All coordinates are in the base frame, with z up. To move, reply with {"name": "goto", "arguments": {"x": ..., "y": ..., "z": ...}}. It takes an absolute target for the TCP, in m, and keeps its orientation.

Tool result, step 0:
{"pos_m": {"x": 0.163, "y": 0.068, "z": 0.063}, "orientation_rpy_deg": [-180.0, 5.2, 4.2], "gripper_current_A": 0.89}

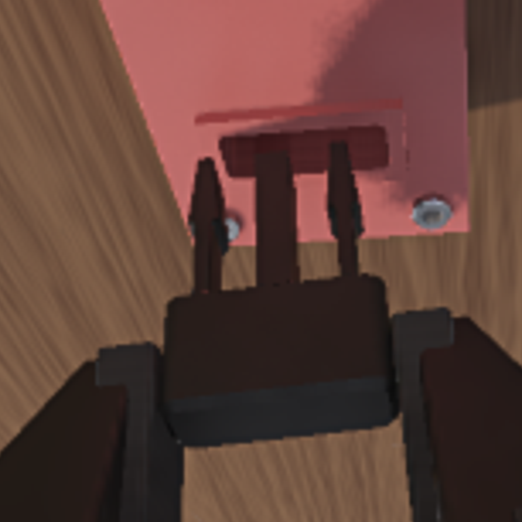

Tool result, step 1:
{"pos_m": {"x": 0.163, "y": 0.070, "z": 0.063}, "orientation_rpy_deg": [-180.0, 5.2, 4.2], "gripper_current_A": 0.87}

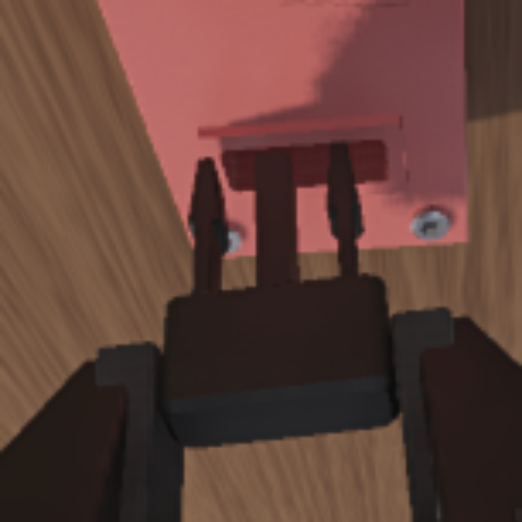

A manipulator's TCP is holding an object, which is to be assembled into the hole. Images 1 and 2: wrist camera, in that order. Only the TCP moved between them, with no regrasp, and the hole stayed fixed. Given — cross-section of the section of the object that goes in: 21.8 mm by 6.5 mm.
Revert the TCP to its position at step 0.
{"name": "goto", "arguments": {"x": 0.163, "y": 0.068, "z": 0.063}}
